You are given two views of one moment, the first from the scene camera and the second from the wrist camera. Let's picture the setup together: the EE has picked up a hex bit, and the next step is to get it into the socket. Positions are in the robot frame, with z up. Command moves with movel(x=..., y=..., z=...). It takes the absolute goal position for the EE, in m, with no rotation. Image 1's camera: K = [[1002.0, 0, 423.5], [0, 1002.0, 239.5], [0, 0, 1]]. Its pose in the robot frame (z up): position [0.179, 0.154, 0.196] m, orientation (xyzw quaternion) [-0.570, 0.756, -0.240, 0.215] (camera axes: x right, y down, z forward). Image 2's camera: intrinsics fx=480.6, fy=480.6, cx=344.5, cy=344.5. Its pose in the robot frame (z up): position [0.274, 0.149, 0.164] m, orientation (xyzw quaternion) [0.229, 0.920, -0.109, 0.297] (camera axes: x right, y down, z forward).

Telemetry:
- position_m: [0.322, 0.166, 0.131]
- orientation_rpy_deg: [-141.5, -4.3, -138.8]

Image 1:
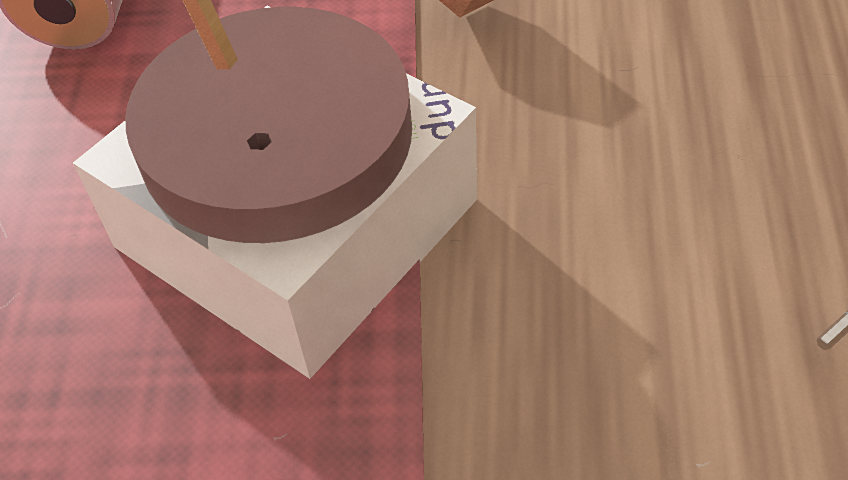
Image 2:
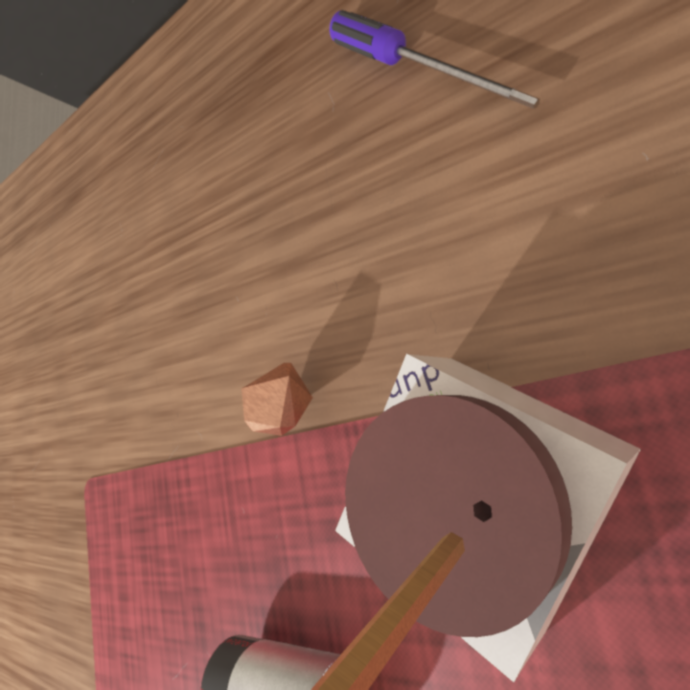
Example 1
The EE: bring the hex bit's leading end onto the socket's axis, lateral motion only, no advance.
movel(x=0.325, y=0.164, z=0.131)
